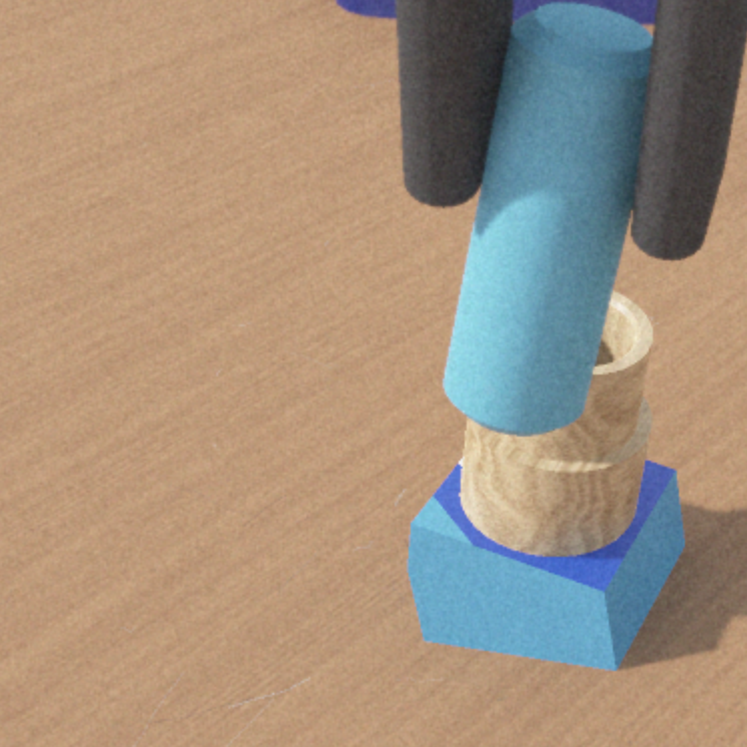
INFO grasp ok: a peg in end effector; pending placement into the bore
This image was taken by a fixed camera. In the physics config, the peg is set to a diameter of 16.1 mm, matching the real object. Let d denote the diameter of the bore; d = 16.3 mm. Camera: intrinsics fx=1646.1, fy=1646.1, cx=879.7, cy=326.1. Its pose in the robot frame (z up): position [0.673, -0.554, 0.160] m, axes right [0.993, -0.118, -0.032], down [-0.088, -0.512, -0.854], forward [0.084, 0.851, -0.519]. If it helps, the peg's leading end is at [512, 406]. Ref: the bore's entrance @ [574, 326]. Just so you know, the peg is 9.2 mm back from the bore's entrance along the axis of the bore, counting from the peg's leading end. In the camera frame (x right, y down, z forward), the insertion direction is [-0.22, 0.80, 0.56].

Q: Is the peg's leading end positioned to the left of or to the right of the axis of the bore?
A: Left
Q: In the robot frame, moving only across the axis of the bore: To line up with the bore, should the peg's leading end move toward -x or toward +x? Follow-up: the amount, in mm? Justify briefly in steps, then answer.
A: Move to the right ≈ 6.1 mm, along [0.97, -0.02, -0.25]
Move further from the camera ≈ 29.6 mm, along [0.04, 1.00, 0.09]
x: 6.1 × 0.97 + 29.6 × 0.04 = 7.1 mm
Final answer: +x, 7.1 mm
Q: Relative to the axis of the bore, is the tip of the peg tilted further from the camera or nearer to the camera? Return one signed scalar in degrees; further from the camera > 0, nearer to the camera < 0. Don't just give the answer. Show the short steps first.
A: If it were straight, the peg would be seen about 51° from end-on
It's seen about 57° from end-on
Its tail end leans 57 - 51 = 6° further from the camera, so its tip points nearer to the camera
Final answer: -6
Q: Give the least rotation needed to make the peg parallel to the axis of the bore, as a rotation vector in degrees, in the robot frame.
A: [6, -4, -2]
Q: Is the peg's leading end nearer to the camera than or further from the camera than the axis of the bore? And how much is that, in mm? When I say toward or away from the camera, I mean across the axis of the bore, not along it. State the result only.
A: Nearer, 29.6 mm
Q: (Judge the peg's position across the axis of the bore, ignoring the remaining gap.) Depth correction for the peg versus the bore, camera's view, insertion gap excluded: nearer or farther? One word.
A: farther
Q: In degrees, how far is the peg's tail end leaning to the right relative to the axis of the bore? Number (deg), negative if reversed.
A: +4
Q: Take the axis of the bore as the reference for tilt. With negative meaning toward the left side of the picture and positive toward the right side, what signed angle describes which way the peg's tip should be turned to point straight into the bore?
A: +4°
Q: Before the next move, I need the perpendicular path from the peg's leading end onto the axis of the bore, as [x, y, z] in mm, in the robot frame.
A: [7.1, 29.4, 1.0]
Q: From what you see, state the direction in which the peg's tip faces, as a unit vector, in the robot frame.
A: [-0.31, -0.02, -0.95]
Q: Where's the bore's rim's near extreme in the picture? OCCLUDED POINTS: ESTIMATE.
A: [570, 363]
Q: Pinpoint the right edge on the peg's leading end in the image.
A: [564, 415]
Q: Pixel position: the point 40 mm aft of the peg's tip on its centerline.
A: [581, 87]
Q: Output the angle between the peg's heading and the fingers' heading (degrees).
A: 23 deg
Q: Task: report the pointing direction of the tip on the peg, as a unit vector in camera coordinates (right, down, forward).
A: [-0.28, 0.85, 0.45]
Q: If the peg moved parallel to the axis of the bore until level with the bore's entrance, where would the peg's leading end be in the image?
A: [504, 466]
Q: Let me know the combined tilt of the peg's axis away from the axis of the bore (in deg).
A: 8 deg
